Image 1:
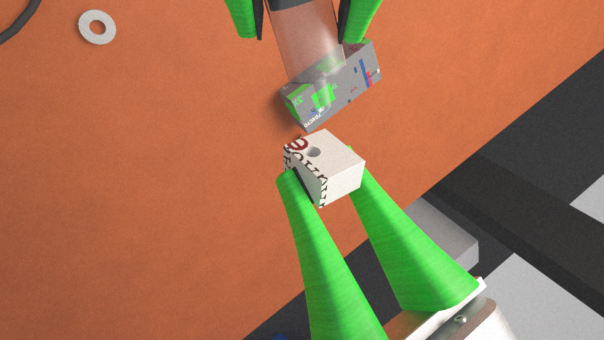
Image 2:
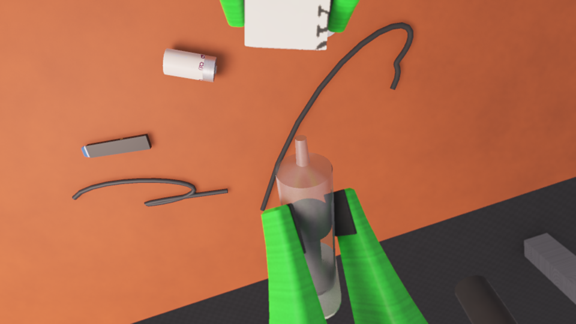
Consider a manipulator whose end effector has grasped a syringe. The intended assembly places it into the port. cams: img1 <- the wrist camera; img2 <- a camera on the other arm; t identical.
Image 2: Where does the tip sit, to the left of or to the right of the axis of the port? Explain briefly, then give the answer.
Tip at (300, 137), port at (297, 48)
Gap along the axis ≈ 28.4 mm
Pushed straight in, it lands at (306, 49)
Its miss has a component of 8.9 px to the right
Scale that way ≈ 3.09 px/mm
Offset = 8.9 / 3.09 = 2.9 mm
=> Right
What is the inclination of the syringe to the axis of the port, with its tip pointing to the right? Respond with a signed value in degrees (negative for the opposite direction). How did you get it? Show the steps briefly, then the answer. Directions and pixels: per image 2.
Tip at (300, 137)
50 mm back along its center line: (310, 236)
If it were straight, that would be at (293, 266)
The difference has a component of 16.8 px to the right
At about 2.49 px/mm, that's 16.8 / 2.49 = 6.7 mm
Its rear end leans asin(6.7 / 50) = 8° that way, so its tip points to the left
=> -8
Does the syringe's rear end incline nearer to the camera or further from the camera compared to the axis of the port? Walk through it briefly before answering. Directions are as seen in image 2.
If it were straight, the syringe would be seen about 104° from end-on
It's seen about 123° from end-on
Its rear end leans 123 - 104 = 19° further from the camera, so its tip points nearer to the camera
=> Further
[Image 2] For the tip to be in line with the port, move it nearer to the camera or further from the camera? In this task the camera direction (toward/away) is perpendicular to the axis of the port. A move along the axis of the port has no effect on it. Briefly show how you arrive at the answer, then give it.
Image 2: tip at (300, 137), port at (297, 48)
Image 1: tip at (326, 107), port at (312, 151)
Let g be the gap along the axis, d the offset away from image 2's camera, and s the offset to the right in image 2
s ≈ 2.9 mm
In image 2 it looks 28.3 mm out along the axis: 1.0 g + 0.01 d = 28.3
In image 1 it looks 3.7 mm across the axis (right is positive): -0.67 d - 0.74 s = 3.7
Solving: g = 28.4 mm, d = -8.7 mm
=> Further
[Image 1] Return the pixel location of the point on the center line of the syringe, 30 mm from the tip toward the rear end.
(304, 22)
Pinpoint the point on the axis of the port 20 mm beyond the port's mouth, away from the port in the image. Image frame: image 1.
(315, 112)
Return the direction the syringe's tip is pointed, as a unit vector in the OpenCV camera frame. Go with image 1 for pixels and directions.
[0.27, 0.82, 0.51]
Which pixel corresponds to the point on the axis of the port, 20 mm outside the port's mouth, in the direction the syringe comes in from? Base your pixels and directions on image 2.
(294, 108)
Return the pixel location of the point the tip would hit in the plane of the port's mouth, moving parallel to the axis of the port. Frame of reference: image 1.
(320, 165)
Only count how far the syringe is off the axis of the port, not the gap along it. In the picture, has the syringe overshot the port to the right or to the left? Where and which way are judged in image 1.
It has overshot to the right.
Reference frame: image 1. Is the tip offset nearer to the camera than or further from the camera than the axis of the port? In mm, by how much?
Nearer, 8.3 mm
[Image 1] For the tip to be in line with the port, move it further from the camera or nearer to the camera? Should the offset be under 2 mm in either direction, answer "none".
Further
